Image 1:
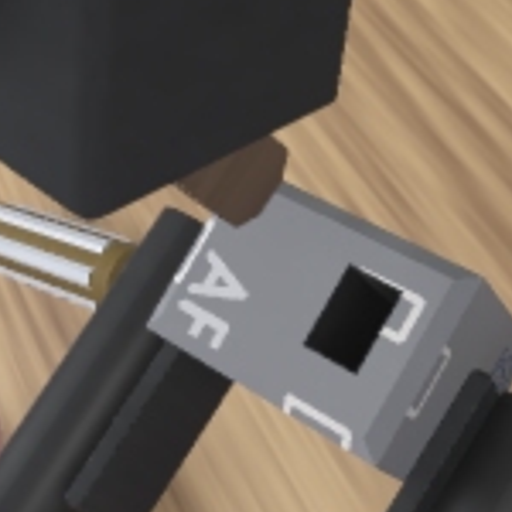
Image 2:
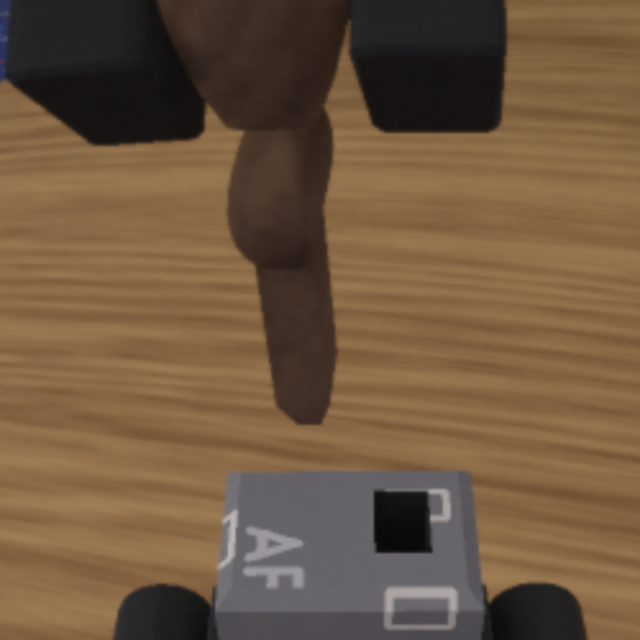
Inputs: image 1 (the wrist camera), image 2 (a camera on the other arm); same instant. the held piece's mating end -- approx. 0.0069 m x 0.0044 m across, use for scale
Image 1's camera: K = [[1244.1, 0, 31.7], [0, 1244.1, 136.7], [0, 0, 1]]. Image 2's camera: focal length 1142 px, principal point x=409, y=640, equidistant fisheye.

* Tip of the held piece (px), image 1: x=260, y=193
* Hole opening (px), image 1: x=352, y=318
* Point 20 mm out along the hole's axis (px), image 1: x=267, y=246
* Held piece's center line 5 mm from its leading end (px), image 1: x=233, y=170
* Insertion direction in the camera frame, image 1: [0.49, 0.35, 0.80]
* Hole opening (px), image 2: x=402, y=521
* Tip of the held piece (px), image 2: x=311, y=412
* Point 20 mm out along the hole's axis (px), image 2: x=410, y=342
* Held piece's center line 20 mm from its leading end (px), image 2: x=287, y=213
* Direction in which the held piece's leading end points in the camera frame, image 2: [0.03, 0.60, 0.80]
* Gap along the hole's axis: 8.9 mm
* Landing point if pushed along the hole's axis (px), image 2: x=313, y=485
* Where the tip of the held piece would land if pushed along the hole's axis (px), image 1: x=297, y=227
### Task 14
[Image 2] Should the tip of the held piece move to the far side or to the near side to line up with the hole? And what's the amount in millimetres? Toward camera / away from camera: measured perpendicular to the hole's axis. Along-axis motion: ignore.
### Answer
4.4 mm to the near side
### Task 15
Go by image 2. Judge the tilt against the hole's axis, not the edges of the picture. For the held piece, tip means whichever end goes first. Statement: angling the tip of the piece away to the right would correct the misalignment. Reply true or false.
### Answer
false
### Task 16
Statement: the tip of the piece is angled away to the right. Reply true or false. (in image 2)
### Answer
true
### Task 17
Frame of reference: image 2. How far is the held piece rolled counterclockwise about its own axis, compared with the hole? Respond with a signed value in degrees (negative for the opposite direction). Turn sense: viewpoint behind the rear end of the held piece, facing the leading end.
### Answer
-4.8
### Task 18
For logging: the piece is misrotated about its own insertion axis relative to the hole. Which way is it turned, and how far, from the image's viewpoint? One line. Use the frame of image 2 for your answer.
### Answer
clockwise 4.8 degrees
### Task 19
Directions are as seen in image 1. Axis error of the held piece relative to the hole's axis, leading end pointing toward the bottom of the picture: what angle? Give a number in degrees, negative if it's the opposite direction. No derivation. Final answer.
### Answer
2.2
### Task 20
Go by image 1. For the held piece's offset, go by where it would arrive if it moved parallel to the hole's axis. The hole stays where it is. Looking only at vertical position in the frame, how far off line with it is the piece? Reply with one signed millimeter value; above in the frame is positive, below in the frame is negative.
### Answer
+8.2 mm
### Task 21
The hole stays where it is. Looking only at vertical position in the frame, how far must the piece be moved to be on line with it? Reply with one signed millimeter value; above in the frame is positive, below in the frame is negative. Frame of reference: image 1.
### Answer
-8.2 mm
